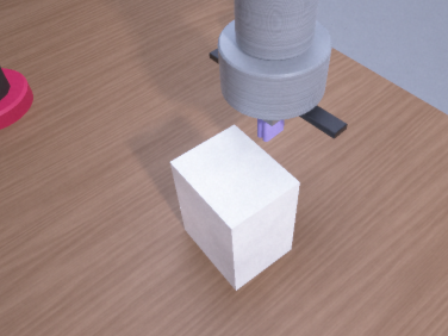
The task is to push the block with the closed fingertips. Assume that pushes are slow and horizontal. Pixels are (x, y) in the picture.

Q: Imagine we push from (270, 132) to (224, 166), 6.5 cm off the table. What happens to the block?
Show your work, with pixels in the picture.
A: In the picture, it goes mostly left.
The center of mass is at (235, 209). Projected to the push's height, it's at (234, 195).
The push's line passes above the center of mass.
Pushing left, above the center of mass, turns it counterclockwise.
Answer: It slides, and turns counterclockwise by about 25° (seen from above).
